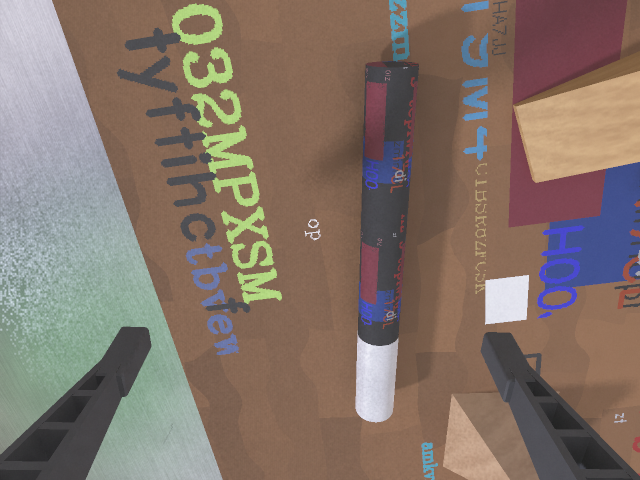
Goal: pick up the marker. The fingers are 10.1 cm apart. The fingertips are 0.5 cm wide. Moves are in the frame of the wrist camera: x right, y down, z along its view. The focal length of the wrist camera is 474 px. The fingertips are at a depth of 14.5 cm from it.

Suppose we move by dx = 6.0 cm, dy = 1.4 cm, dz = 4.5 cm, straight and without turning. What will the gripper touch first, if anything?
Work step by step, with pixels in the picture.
Path of the gripper's tip: (316, 339) to (467, 352)
Height above the table: 4.3 cm to 0.9 cm
Nothing is in the way.
Answer: Nothing
